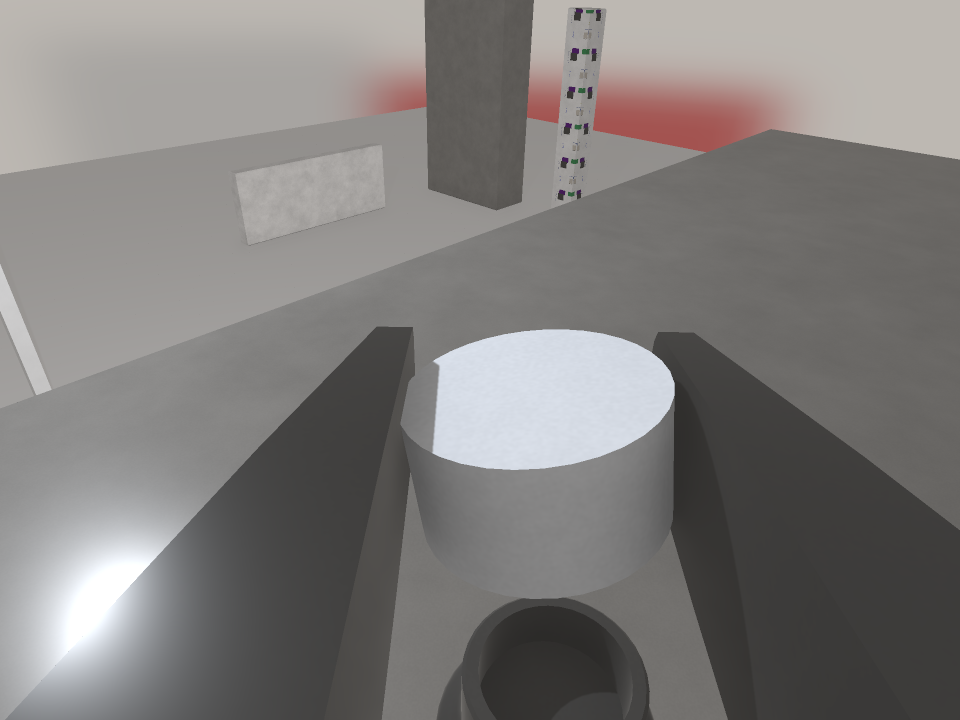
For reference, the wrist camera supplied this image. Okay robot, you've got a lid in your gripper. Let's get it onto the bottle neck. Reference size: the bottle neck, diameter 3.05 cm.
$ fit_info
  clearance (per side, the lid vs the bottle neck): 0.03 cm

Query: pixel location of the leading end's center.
(544, 502)

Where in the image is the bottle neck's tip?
(554, 671)

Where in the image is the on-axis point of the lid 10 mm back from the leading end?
(538, 442)

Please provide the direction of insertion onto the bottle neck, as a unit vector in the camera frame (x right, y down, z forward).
[-0.02, 0.85, 0.53]

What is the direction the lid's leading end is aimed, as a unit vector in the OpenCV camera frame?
[0.13, 0.89, 0.45]

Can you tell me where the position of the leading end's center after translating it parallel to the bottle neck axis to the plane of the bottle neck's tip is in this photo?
(528, 653)

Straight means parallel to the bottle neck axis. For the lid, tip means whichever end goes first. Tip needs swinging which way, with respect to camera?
Away from the camera.

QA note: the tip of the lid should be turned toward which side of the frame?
Left

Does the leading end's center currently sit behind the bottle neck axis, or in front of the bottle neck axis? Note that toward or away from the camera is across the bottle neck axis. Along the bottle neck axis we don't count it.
Behind

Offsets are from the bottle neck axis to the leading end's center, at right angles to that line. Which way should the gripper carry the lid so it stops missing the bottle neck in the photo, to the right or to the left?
It should carry it to the right.

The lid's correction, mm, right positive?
5 mm
